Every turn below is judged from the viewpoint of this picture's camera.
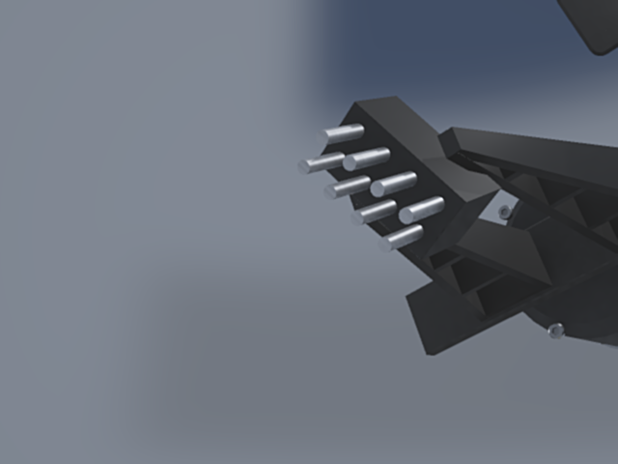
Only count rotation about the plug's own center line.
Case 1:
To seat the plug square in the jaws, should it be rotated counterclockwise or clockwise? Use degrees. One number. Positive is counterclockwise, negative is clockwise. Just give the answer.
-19.5
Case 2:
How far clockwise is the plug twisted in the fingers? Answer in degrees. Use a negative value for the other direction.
-19.5
